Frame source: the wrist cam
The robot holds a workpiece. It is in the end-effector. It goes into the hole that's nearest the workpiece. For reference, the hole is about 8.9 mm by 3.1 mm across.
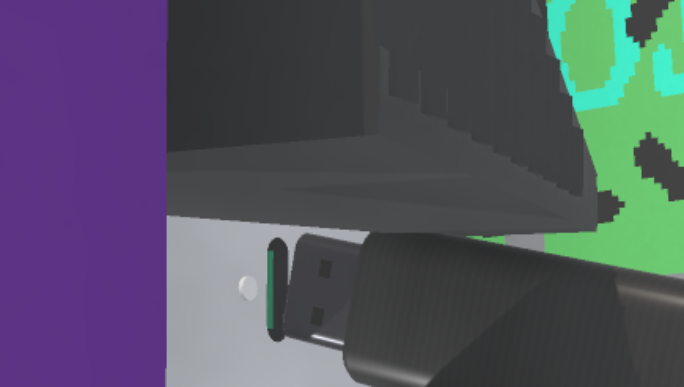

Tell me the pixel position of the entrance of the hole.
[277, 289]
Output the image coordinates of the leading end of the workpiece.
[296, 285]
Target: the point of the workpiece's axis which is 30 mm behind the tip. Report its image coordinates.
[654, 368]
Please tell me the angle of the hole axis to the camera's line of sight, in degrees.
53.2°
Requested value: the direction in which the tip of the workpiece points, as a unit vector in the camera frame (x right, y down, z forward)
[-0.83, -0.21, 0.51]
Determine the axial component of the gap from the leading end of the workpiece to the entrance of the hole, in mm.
7.0 mm
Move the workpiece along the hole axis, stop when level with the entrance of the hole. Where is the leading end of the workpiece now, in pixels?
[225, 286]
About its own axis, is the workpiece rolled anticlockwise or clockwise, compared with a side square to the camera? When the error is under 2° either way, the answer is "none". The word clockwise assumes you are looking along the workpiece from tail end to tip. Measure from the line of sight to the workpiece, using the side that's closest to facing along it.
Anticlockwise
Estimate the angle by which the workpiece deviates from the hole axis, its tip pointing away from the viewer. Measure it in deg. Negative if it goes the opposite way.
1.1
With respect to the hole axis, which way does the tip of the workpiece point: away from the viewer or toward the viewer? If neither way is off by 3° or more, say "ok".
ok
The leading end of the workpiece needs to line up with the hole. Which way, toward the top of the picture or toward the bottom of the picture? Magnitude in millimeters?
Down, 0.4 mm
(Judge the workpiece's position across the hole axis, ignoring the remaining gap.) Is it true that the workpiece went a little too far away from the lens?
No
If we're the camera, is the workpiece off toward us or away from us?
toward us
